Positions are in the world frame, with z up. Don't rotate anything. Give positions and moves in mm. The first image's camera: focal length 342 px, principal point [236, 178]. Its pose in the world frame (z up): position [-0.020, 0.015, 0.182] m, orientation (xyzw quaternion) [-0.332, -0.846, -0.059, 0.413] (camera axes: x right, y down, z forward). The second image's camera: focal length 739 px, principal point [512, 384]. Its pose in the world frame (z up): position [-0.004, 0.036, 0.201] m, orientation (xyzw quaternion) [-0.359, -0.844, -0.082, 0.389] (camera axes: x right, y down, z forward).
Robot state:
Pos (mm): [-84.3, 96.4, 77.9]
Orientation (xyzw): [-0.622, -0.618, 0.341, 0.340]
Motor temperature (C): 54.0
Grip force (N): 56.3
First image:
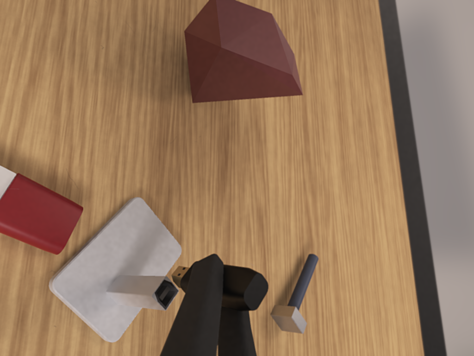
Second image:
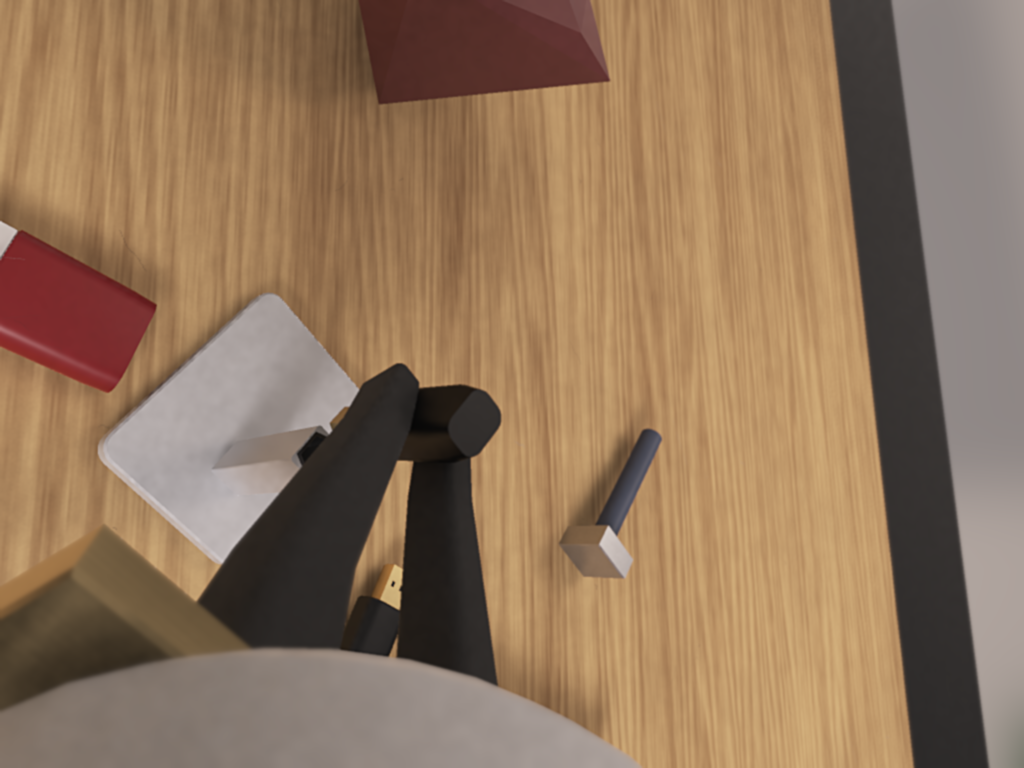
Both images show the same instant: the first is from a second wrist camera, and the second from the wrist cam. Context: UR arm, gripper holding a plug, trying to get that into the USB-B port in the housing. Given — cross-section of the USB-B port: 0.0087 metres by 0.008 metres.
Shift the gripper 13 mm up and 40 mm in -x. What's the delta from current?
[-40.0, 0.0, 13.0]
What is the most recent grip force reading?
56.3 N
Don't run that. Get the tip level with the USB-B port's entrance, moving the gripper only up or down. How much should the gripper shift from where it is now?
[0.0, 0.0, -2.2]
